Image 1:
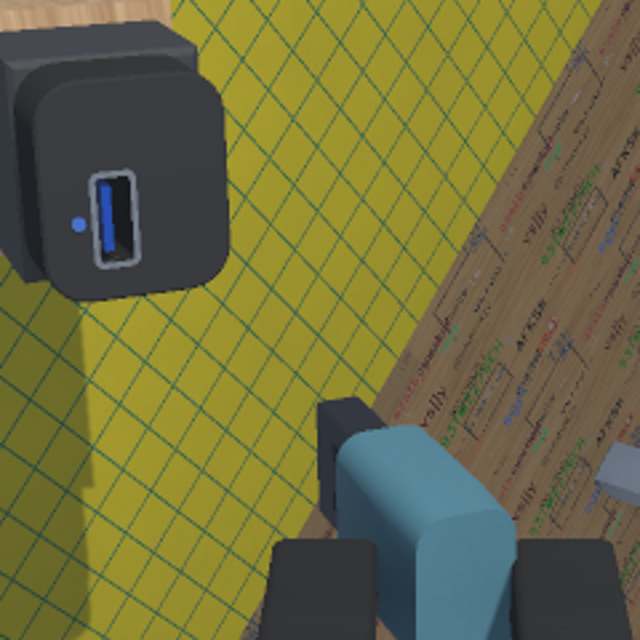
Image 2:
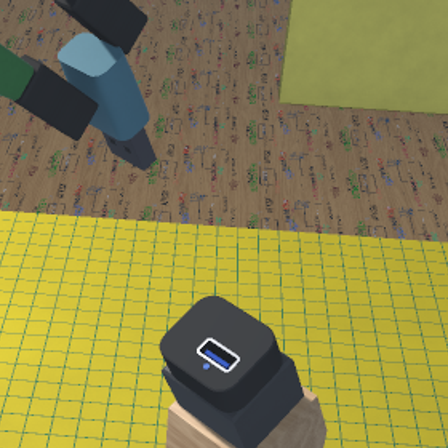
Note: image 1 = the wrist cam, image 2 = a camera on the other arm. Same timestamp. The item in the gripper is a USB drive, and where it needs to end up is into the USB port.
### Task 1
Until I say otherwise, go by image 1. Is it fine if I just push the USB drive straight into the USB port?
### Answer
Yes. It's lined up and straight, so guide it straight in.
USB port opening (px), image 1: (115, 219)
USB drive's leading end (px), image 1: (337, 453)
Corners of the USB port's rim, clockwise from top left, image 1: (94, 179), (129, 175), (135, 259), (101, 263)
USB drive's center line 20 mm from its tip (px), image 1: (415, 537)
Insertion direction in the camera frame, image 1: [-0.40, -0.35, 0.85]
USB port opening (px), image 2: (218, 355)
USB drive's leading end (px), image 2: (134, 156)
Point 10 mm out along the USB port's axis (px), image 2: (210, 337)
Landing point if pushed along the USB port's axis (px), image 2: (218, 355)
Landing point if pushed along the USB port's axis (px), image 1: (115, 219)
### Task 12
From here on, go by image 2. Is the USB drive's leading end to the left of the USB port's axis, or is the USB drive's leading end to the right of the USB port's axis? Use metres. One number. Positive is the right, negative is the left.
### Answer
0.000
